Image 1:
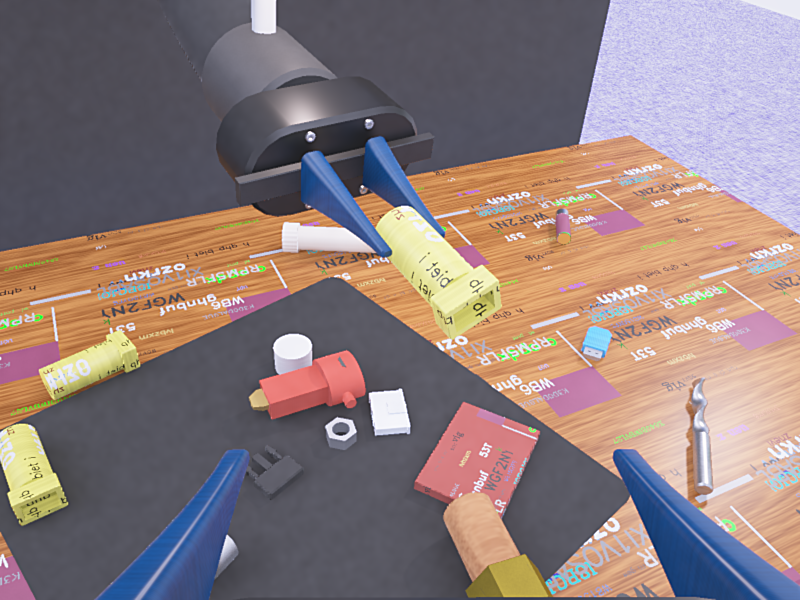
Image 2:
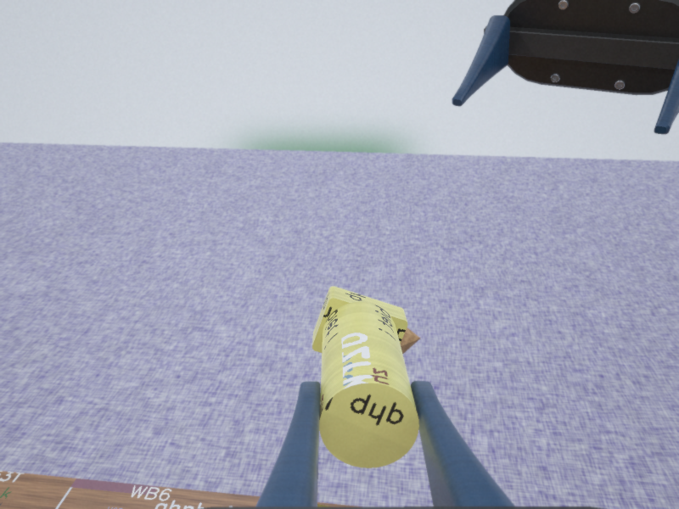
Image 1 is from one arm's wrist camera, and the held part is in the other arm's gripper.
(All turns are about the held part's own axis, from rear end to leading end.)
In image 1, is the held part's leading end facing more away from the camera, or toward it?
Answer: Toward
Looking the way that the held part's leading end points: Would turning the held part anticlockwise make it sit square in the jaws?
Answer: Yes
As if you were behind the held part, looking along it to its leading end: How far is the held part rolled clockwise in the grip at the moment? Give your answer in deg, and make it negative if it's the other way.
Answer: 19
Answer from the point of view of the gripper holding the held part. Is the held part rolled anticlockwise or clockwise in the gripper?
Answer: Clockwise
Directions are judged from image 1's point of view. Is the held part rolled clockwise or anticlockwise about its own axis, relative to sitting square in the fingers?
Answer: Anticlockwise
